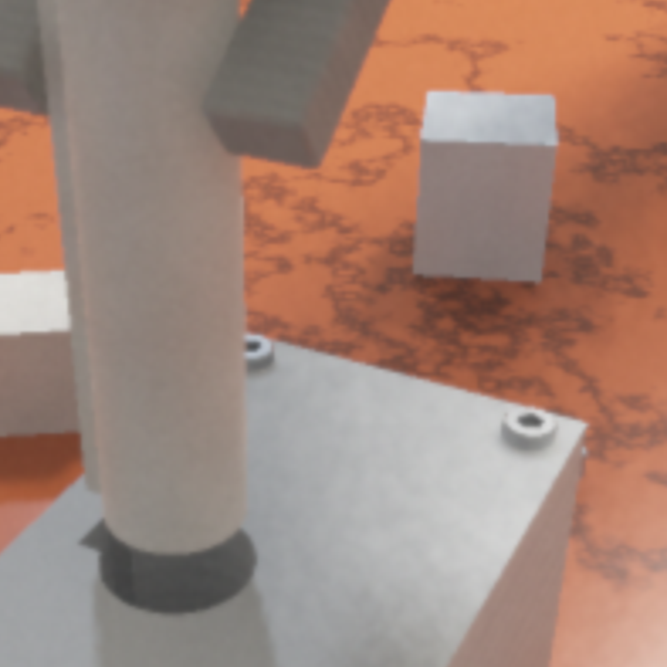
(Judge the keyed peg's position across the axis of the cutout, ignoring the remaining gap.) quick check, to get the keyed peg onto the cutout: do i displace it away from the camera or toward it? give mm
toward the camera, 0.9 mm

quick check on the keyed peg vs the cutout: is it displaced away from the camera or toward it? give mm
away from the camera, 0.9 mm

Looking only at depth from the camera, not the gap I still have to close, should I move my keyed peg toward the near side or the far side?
Toward the near side.
